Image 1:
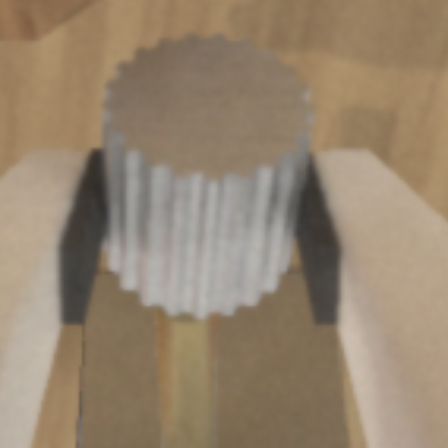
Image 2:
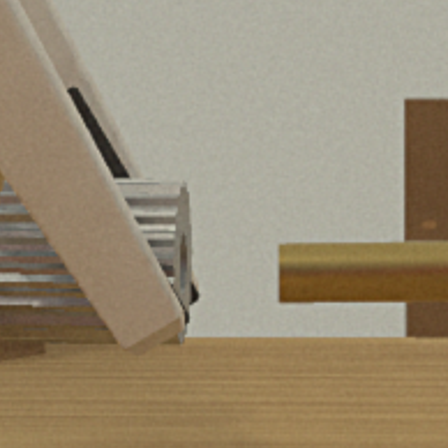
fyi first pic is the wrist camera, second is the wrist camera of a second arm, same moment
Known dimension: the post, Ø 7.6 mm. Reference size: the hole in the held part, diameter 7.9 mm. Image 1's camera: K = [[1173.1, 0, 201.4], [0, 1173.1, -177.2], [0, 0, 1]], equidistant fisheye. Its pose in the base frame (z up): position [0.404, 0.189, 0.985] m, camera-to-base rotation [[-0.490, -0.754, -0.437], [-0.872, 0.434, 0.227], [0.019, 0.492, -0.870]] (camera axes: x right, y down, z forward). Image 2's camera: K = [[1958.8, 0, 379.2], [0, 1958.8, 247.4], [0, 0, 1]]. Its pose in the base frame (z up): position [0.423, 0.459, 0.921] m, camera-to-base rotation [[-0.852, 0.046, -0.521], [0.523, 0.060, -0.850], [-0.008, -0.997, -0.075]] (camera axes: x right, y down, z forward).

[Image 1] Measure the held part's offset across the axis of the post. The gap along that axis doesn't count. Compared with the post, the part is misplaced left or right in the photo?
Right
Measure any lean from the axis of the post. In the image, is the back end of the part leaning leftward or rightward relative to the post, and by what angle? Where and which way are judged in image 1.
Rightward, 3°
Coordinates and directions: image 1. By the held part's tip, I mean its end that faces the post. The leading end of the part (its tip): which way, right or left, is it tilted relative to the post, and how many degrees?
Left, 3°
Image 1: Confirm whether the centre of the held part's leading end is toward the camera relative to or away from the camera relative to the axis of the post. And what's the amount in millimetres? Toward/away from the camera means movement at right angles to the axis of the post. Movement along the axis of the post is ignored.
Toward, 1.3 mm
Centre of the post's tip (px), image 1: [186, 298]
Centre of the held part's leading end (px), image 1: [197, 242]
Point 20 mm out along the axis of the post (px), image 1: [184, 185]
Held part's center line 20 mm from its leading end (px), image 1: [207, 116]
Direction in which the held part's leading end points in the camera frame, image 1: [-0.05, 0.86, 0.51]
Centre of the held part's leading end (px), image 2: [183, 262]
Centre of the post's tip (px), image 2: [278, 273]
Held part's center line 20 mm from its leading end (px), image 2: [24, 260]
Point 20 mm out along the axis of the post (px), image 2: [118, 275]
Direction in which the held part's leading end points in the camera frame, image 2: [1.00, 0.02, -0.01]
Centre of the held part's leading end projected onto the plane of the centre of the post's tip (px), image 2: [278, 261]
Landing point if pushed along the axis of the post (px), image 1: [197, 306]
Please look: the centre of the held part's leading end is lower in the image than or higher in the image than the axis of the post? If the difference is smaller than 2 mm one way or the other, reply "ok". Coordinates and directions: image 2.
ok
